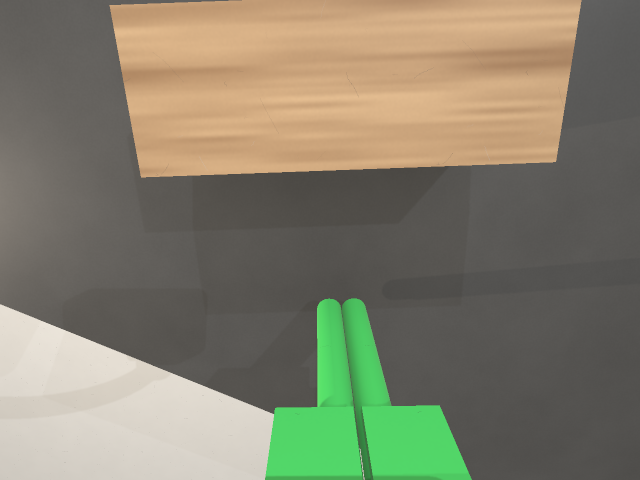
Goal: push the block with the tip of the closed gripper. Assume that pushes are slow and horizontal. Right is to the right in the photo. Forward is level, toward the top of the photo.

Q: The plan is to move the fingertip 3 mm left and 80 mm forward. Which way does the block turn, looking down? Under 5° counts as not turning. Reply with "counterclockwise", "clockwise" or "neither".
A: neither
